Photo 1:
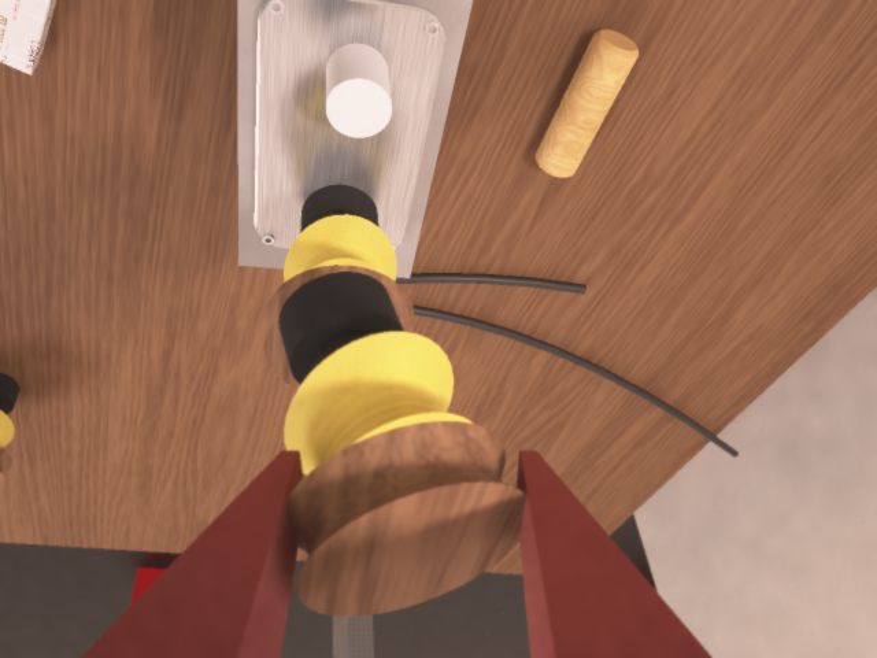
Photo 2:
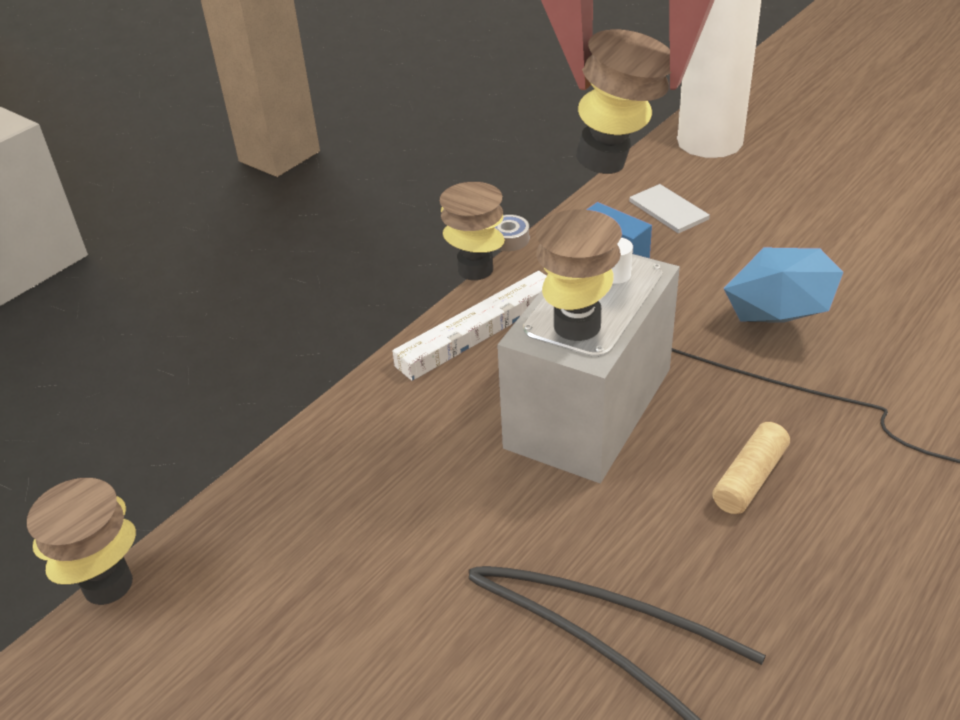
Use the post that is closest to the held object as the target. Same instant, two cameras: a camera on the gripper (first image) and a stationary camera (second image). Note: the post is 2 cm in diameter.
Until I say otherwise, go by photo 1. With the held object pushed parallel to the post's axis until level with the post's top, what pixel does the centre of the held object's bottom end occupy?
(334, 155)
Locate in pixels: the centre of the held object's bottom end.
(335, 313)
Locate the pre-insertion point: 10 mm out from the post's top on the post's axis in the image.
(359, 127)
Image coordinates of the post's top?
(359, 109)
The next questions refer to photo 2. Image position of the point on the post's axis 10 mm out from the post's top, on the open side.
(617, 233)
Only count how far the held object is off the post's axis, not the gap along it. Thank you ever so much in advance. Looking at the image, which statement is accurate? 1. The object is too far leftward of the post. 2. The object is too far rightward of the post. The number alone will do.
1
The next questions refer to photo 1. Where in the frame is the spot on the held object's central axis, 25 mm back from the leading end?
(361, 387)
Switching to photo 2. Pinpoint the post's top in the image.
(616, 246)
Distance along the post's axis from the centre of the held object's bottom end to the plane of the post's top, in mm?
70.3 mm
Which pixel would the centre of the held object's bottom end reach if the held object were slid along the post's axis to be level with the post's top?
(597, 258)
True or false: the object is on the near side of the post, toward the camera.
True
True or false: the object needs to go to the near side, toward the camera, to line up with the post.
False
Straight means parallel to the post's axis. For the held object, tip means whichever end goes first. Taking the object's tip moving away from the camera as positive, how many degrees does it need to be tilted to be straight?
-3°
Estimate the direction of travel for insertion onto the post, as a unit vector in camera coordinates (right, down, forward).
[0.05, 0.75, 0.66]
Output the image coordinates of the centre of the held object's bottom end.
(600, 159)
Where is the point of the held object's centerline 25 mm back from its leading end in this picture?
(611, 122)
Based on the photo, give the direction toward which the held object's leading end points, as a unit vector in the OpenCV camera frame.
[-0.17, 0.68, 0.71]
